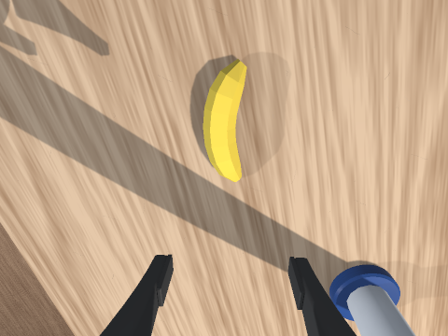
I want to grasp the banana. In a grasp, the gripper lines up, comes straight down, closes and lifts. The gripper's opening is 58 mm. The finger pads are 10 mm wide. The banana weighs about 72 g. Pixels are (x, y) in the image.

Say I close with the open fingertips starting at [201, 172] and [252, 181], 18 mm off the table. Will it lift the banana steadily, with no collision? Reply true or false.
false
